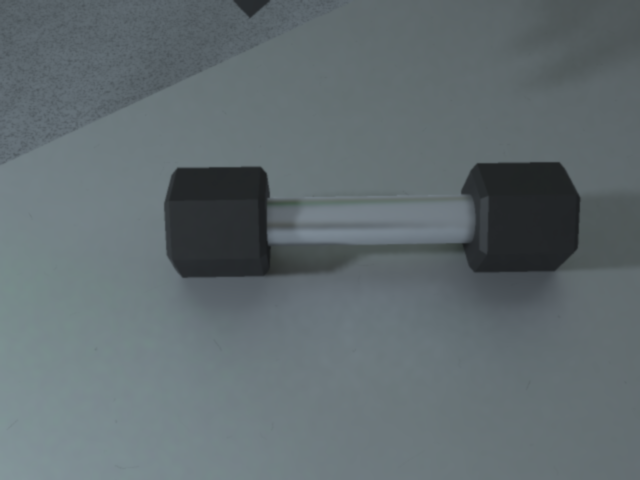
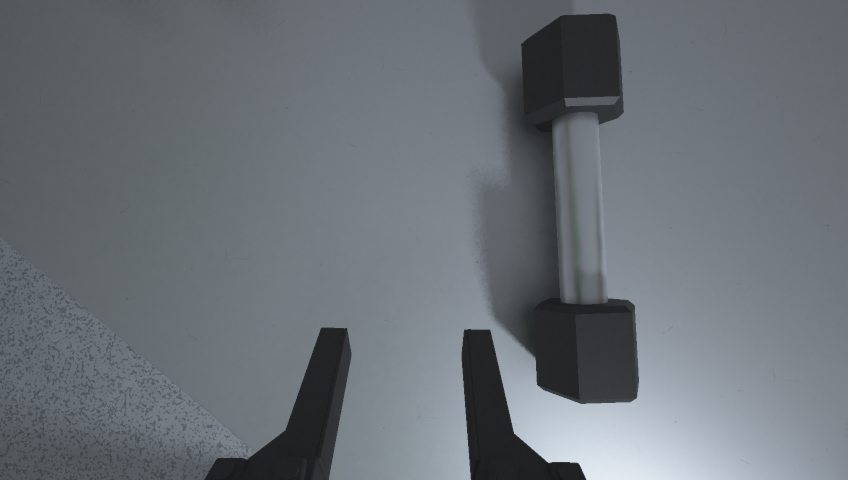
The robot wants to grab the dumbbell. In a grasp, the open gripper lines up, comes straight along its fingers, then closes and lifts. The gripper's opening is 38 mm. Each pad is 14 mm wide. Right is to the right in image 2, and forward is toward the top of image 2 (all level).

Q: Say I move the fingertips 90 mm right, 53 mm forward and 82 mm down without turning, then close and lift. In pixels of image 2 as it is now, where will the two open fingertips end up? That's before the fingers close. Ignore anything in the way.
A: (543, 211) and (612, 212)

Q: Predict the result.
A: It's held firmly, and lifts cleanly.
